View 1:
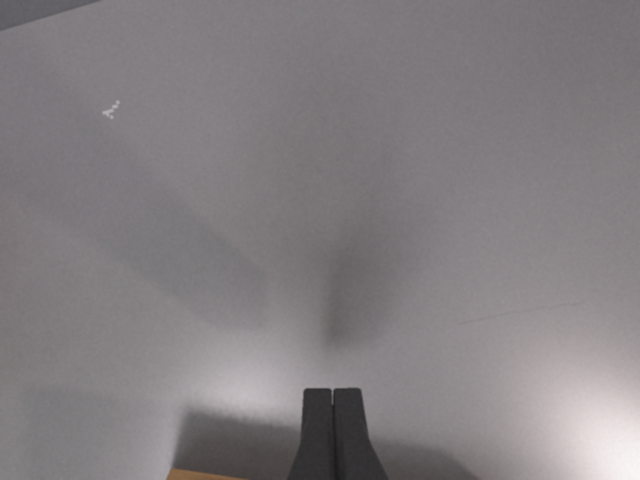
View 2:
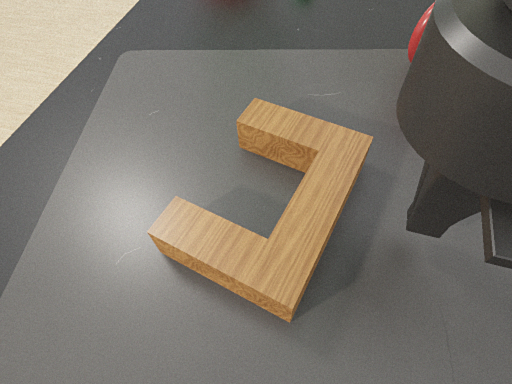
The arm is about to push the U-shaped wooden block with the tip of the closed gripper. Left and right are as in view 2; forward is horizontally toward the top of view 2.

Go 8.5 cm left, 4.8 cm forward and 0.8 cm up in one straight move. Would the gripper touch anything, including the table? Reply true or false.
true
